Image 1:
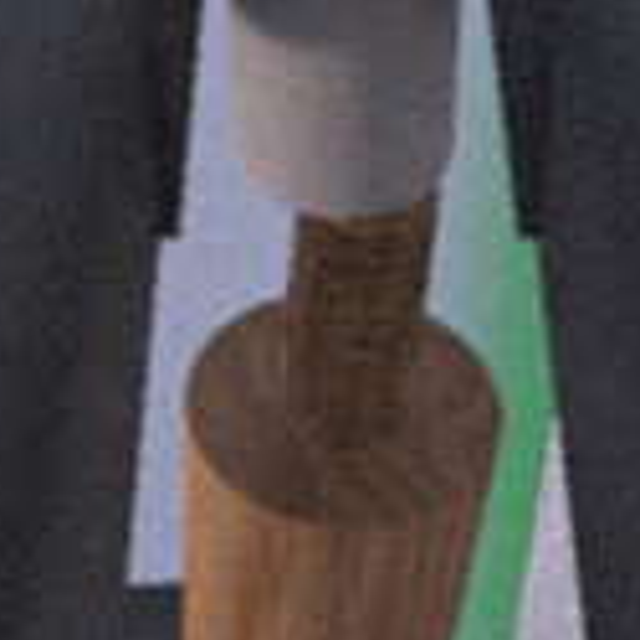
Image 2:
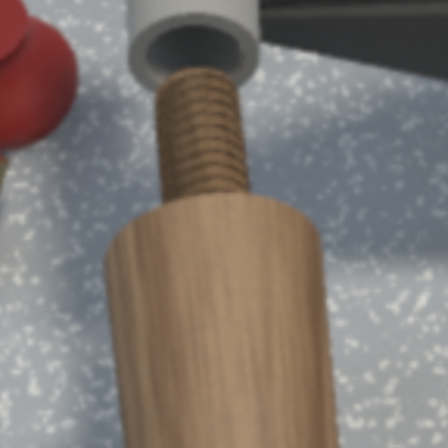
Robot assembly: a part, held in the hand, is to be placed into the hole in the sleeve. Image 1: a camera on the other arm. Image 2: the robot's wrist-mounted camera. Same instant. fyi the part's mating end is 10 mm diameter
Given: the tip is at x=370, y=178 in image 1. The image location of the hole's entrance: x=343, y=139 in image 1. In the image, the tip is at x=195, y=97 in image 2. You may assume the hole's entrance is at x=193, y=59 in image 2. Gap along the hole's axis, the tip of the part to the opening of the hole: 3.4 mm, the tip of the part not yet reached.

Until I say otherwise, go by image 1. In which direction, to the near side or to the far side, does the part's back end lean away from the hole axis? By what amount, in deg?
near side, 3.4°
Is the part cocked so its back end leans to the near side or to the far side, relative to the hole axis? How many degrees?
near side, 3.4°
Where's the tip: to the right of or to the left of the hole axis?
right
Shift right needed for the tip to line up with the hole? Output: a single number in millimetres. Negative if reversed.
-2
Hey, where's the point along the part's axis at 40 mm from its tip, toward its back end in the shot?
x=324, y=576
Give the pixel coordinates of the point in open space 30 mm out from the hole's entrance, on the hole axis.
x=341, y=440
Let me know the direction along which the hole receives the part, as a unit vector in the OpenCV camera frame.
[0.00, -0.81, -0.59]
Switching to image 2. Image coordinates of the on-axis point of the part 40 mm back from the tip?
x=229, y=425
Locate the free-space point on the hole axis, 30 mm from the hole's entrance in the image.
x=202, y=312
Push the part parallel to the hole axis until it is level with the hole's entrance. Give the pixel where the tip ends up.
x=194, y=70
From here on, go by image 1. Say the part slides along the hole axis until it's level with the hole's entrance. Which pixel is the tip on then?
x=371, y=140
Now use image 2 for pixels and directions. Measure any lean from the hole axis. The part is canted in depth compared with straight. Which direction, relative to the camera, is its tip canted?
Away from the camera
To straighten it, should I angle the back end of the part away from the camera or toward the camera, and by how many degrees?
Away from the camera, 4.6 degrees
